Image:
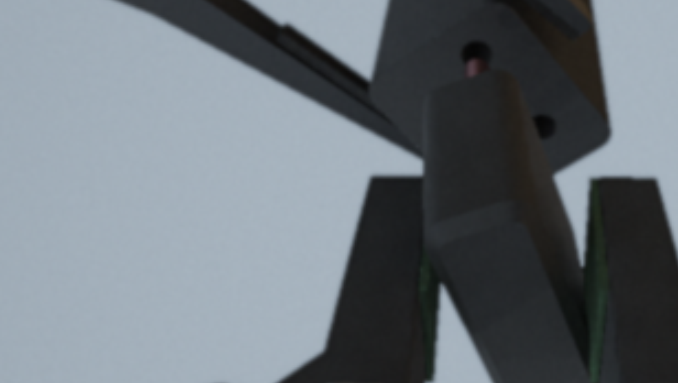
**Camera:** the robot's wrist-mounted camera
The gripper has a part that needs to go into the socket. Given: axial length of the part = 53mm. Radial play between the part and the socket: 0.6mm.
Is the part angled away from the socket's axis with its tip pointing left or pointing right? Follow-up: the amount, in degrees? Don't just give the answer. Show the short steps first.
Tip at [495, 115]
50 mm back along its center line: [519, 313]
If it were straight, that would be at [491, 329]
The difference has a component of 27.8 px right
At about 7.66 px/mm, that's 27.8 / 7.66 = 3.6 mm
Its tail end leans asin(3.6 / 50) = 4° that way, so its tip points left
Answer: left, 4°
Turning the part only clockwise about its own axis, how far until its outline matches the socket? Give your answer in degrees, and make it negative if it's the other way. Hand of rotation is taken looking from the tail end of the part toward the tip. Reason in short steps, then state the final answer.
Across its tip, its midline runs from [484, 119] to [507, 112]
Matched to the socket, that would run from [486, 122] to [505, 109]
So it's rolled about 19° clockwise
Answer: -19
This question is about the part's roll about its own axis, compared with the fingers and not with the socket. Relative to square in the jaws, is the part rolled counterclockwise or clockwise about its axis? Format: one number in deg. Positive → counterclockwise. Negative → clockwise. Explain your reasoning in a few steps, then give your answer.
Across its tip, its midline runs from [484, 119] to [507, 112]
Square in the fingers, that would run from [483, 116] to [508, 115]
So it's rolled about 19° counterclockwise
Answer: 19
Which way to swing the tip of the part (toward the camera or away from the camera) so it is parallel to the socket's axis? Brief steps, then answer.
If it were straight, the part would be seen about 34° from end-on
It's seen about 31° from end-on
Its tail end leans 34 - 31 = 3° toward the camera, so its tip points away from the camera
Answer: toward
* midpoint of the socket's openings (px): [509, 91]
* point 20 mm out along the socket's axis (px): [509, 159]
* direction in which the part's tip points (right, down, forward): [-0.08, -0.61, 0.79]
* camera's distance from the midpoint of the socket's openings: 17.8 cm
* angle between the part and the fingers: 5°
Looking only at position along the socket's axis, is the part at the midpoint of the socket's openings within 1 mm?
no
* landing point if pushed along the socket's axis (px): [496, 91]
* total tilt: 5°
